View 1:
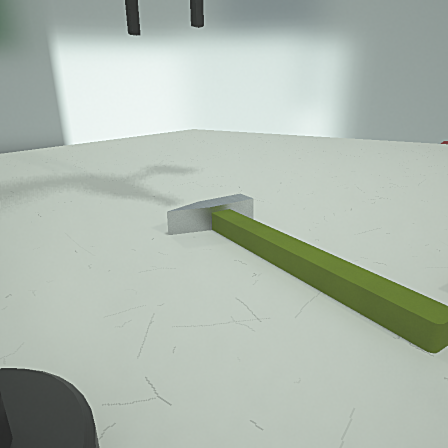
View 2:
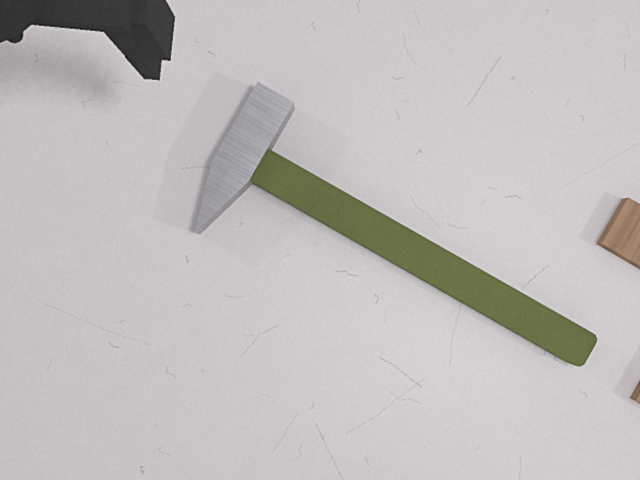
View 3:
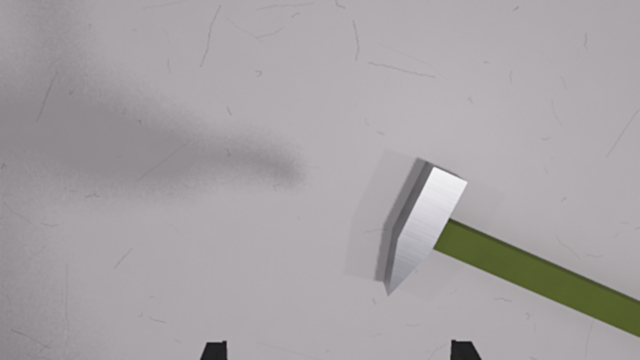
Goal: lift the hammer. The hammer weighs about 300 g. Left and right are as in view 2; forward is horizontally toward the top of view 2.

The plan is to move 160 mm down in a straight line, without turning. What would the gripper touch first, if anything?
Nothing
